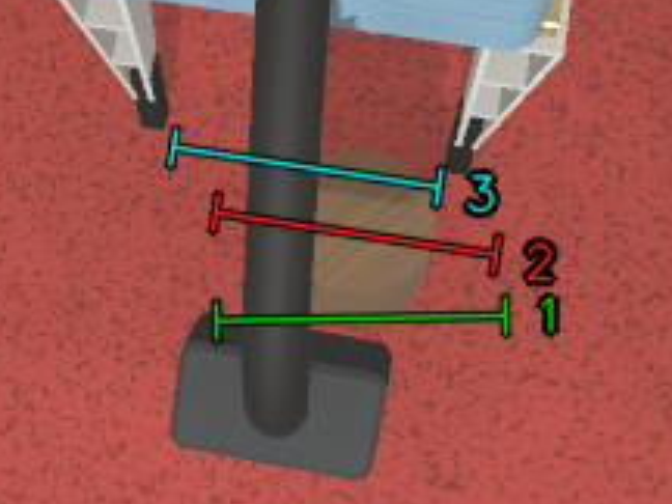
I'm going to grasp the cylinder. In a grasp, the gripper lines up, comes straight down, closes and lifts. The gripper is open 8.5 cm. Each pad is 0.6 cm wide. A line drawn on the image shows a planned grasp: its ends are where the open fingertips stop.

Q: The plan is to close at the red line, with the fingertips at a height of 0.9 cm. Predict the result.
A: It's held firmly, and lifts cleanly.
